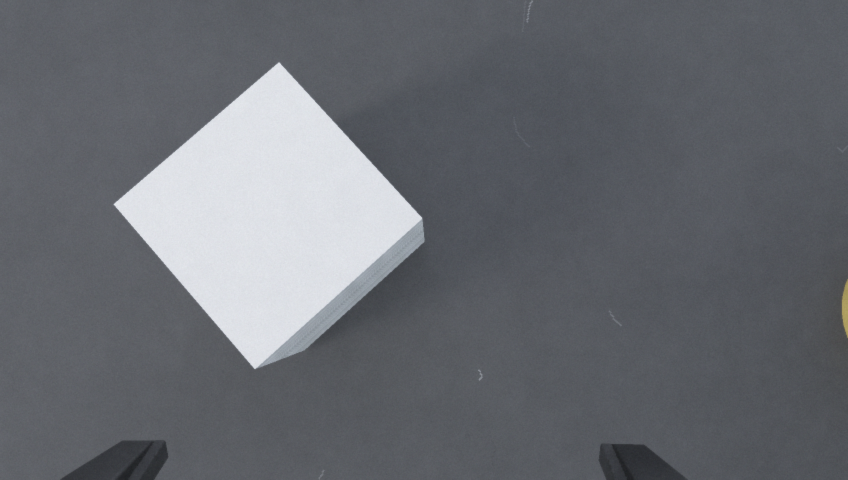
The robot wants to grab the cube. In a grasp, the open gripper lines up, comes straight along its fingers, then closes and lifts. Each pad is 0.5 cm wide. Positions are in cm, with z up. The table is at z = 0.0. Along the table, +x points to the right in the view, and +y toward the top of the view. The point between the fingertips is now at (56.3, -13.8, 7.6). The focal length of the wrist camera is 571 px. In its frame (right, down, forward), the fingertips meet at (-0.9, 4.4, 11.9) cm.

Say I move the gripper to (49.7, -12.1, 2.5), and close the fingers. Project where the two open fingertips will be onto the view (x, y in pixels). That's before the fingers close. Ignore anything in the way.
(29, 344) and (326, 346)

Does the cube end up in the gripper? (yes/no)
no
